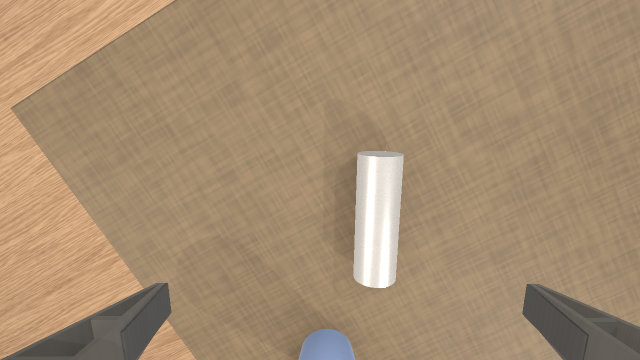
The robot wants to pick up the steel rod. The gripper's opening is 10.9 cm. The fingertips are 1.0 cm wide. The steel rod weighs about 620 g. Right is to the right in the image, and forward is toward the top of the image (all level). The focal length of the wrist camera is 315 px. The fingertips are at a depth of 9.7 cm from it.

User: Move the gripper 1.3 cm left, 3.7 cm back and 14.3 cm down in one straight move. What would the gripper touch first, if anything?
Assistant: The steel rod
